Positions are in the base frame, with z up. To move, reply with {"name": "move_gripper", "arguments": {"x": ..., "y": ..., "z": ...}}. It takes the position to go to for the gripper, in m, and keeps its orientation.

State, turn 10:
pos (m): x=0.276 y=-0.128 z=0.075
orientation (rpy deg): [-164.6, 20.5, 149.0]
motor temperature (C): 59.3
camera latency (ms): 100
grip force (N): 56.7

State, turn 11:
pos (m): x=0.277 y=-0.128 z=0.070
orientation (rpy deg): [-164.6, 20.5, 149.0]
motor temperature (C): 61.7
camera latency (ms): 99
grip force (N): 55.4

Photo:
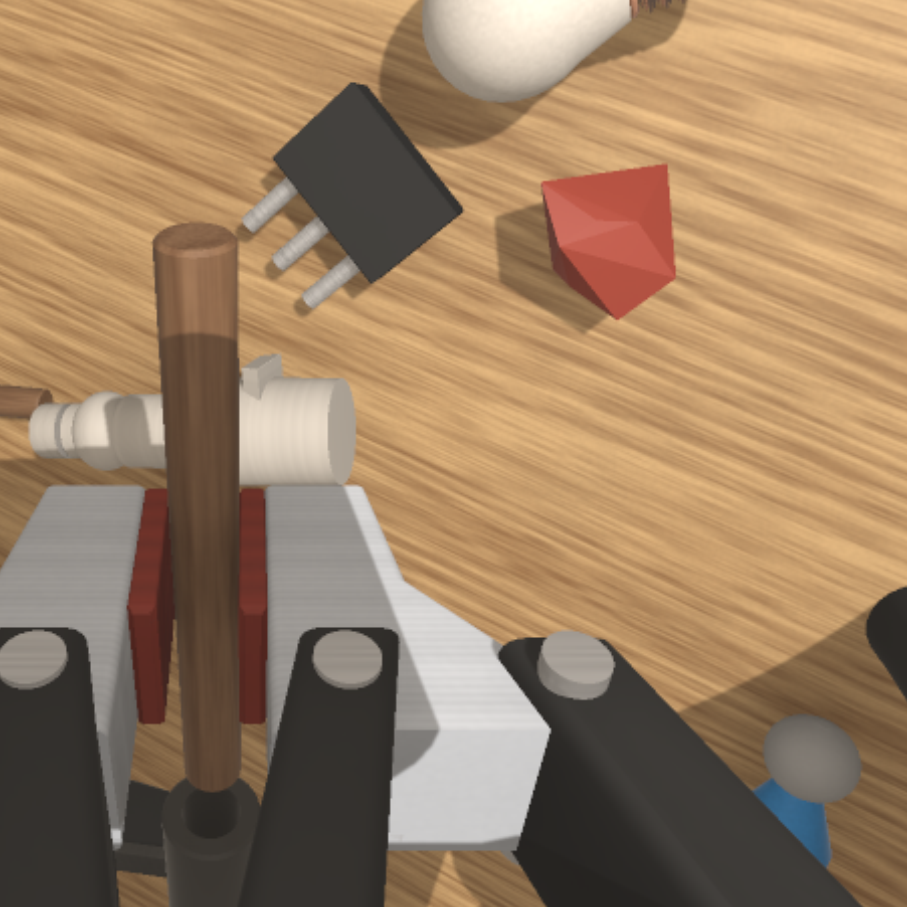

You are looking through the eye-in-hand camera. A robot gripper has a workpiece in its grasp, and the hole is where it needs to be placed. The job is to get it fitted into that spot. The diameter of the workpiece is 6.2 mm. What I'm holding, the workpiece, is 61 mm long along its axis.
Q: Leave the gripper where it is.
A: {"name": "move_gripper", "arguments": {"x": 0.277, "y": -0.128, "z": 0.070}}
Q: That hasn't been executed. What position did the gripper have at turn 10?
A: x=0.276 y=-0.128 z=0.075
